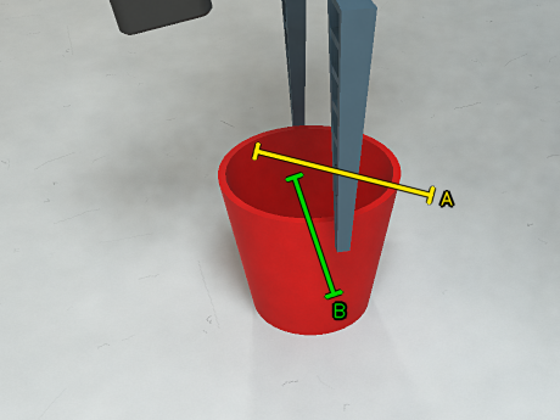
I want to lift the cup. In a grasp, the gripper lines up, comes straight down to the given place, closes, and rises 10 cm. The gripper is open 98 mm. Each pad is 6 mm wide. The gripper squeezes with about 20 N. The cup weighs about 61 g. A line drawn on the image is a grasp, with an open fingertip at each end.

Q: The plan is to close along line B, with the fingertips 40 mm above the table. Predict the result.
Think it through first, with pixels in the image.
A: Open fingertips: (294, 177) and (333, 294)
Way in: clear.
The fingers overlap it by 35 mm from their tips.
Width at the pads: 83 mm
Once gripped, the pads press on it head-on.
Weight: about 61 g
Center of mass: (310, 241), 2 mm horizontally from the middle of where it's gripped
The pads can hold that.
Answer: It's held firmly, and lifts cleanly.
